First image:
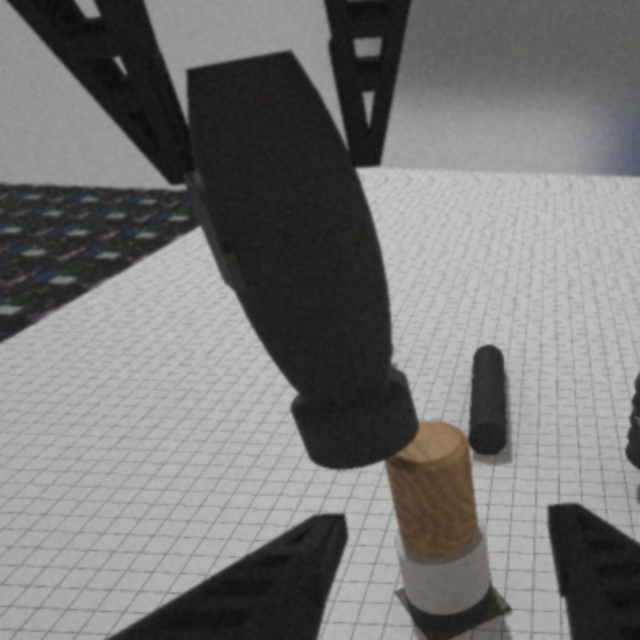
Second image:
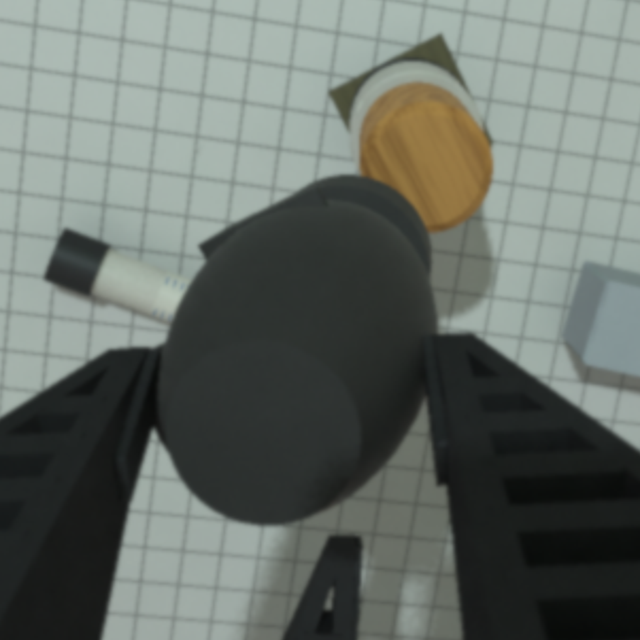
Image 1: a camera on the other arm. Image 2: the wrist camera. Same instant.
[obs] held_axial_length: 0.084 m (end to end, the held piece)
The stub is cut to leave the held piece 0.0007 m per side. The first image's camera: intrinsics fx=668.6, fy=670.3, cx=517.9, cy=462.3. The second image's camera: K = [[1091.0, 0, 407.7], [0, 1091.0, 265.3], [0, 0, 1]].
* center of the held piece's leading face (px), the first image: [364, 437]
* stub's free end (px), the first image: [424, 440]
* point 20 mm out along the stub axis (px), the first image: [414, 378]
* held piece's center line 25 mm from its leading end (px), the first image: [334, 348]
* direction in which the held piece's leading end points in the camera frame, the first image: [0.15, 0.82, 0.55]
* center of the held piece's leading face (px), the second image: [349, 257]
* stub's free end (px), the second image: [427, 170]
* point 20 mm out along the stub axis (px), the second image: [434, 193]
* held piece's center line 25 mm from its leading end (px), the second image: [332, 291]
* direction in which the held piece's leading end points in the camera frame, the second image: [0.05, -0.22, 0.98]
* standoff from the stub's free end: 11.6 mm
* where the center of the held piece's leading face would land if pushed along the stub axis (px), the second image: [349, 240]
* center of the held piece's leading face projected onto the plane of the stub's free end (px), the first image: [372, 473]

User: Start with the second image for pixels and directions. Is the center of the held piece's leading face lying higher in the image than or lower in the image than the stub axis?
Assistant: lower

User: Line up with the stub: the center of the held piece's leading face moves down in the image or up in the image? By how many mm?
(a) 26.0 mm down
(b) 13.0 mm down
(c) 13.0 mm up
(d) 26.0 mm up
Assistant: c

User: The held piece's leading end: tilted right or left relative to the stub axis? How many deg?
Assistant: 5 deg right

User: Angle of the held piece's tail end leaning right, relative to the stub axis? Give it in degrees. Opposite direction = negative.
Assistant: -5

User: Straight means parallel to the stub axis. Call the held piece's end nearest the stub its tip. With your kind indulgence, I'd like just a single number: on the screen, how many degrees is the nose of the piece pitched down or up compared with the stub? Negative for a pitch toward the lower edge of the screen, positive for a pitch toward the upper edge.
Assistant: -3°

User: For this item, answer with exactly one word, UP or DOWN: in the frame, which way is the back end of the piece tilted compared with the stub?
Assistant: UP

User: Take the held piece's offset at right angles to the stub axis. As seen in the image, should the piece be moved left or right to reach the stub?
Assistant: Right

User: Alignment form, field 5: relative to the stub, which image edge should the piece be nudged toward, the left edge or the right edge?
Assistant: Right edge

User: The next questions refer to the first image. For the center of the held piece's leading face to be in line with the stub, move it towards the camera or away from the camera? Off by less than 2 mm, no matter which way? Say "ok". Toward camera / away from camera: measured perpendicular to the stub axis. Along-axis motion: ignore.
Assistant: away

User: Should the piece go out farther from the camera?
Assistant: Yes
